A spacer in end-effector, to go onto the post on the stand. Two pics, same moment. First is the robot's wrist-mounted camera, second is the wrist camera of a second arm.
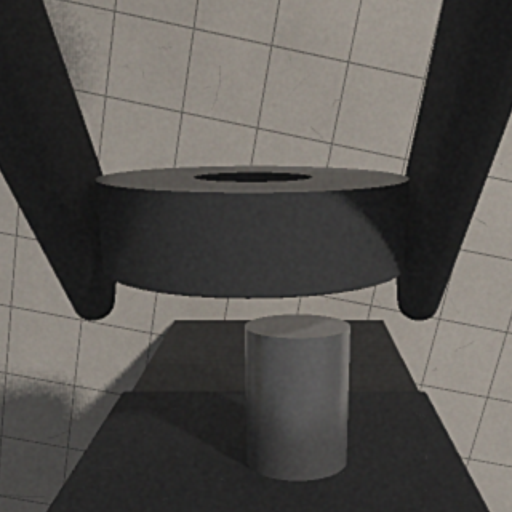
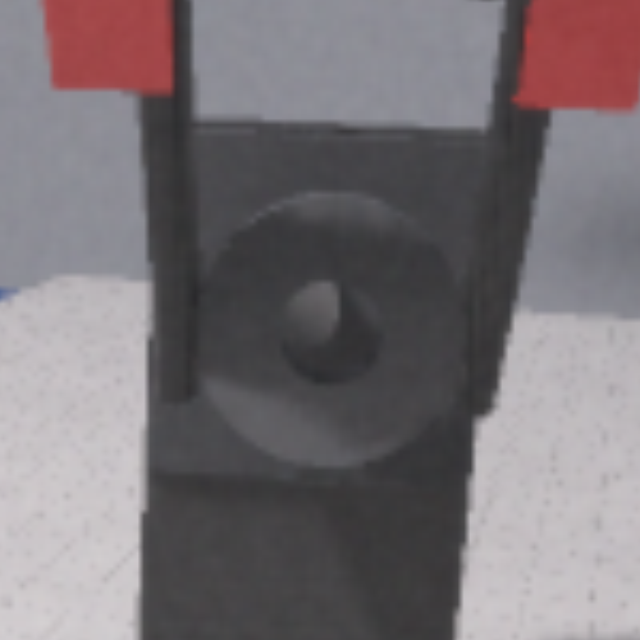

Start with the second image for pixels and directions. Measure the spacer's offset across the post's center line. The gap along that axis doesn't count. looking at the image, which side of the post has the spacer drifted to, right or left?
right
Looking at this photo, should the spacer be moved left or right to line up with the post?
It should be moved left.
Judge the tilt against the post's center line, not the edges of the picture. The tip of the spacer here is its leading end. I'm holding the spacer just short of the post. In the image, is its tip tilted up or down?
Down
